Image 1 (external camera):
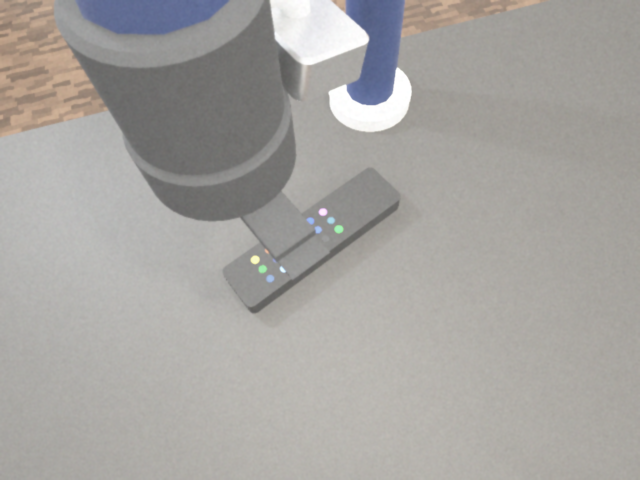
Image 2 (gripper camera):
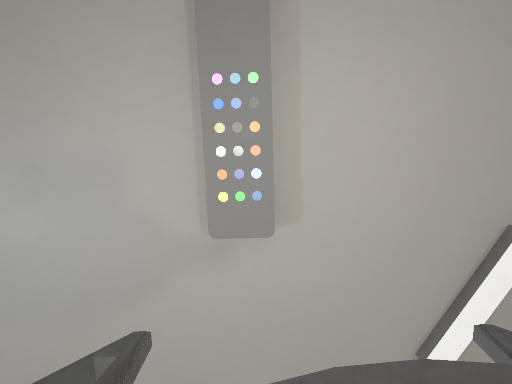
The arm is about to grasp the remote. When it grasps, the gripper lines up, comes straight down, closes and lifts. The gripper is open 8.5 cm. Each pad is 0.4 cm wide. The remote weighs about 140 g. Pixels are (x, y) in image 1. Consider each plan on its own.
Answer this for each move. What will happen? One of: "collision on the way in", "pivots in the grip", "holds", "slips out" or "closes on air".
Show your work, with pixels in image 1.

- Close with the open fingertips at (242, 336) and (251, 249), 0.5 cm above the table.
Way in: clear.
The fingers overlap it by 1.5 cm from their tips.
They meet a corner or a slope.
That's too steep for friction to hold.
Answer: slips out

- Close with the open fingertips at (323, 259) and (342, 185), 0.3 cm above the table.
Way in: a finger hits the remote at (320, 252).
Answer: collision on the way in

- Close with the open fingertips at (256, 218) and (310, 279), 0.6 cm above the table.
Way in: clear.
The fingers overlap it by 1.3 cm from their tips.
Width at the pads: 4.9 cm
Once gripped, the pads press on it about 5° from head-on.
Weight: about 140 g
Center of mass: (314, 236), 3.0 cm horizontally from the middle of where it's gripped
The pads can hold that.
Answer: holds

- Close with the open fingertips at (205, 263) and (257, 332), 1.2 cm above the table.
Way in: clear.
Between the pads: nothing. They close 0.4 cm to the side of it.
Answer: closes on air

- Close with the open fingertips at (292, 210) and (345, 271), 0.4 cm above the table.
Way in: clear.
The fingers overlap it by 1.5 cm from their tips.
Width at the pads: 4.7 cm
Once gripped, the pads press on it head-on.
Weight: about 140 g
Center of mass: (314, 236), 0.2 cm horizontally from the middle of where it's gripped
The pads can hold that.
Answer: holds

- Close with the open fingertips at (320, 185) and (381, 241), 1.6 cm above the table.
Way in: clear.
The fingers overlap it by 0.4 cm from their tips.
Width at the pads: 4.8 cm
Once gripped, the pads press on it about 5° from head-on.
Weight: about 140 g
Center of mass: (314, 236), 4.1 cm horizontally from the middle of where it's gripped
The pads can hold that.
Answer: holds
